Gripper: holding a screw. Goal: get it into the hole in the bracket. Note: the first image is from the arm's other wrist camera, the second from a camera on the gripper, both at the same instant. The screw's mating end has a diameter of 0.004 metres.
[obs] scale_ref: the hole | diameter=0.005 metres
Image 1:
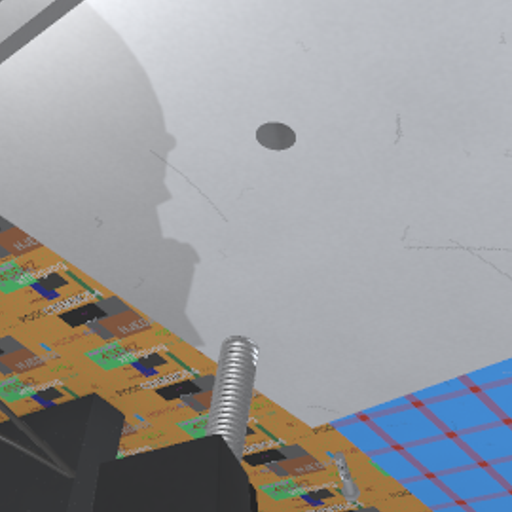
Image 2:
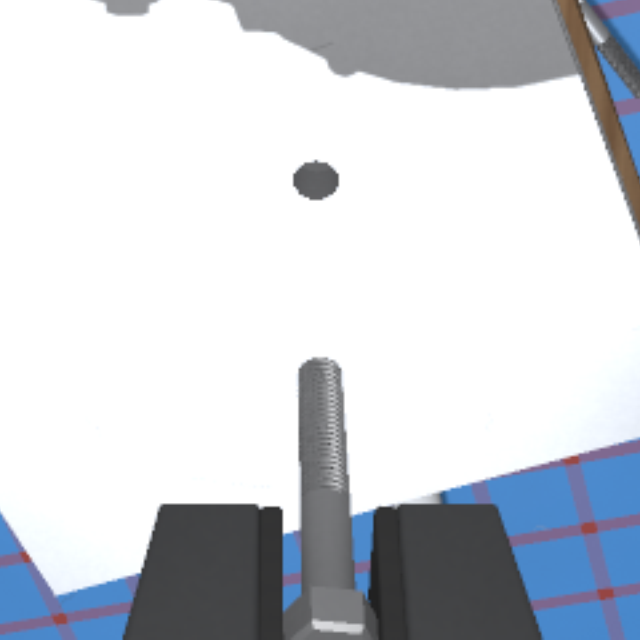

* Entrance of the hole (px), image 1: (275, 136)
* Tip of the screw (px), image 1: (240, 346)
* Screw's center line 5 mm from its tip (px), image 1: (233, 387)
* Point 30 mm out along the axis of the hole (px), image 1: (247, 344)
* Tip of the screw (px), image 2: (319, 373)
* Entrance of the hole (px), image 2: (316, 180)
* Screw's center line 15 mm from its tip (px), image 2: (325, 504)
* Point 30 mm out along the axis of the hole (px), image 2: (310, 370)
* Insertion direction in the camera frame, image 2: [0.04, -0.44, 0.90]
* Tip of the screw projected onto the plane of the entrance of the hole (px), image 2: (324, 177)
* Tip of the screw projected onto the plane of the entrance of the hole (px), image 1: (270, 132)
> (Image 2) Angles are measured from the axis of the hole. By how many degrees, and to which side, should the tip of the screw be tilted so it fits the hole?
2° to the right
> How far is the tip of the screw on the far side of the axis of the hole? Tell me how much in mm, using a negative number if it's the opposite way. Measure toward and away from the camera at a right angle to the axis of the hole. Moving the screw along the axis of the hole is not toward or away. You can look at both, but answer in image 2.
0
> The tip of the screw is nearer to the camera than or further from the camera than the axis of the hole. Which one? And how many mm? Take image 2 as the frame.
0 mm
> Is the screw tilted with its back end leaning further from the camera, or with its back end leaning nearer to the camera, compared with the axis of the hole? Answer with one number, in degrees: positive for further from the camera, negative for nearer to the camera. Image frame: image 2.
0
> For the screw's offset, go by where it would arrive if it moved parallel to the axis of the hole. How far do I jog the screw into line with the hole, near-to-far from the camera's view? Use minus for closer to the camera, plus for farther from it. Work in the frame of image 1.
+1 mm
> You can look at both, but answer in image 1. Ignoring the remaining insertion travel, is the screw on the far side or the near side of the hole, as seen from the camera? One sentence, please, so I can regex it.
It is on the near side.
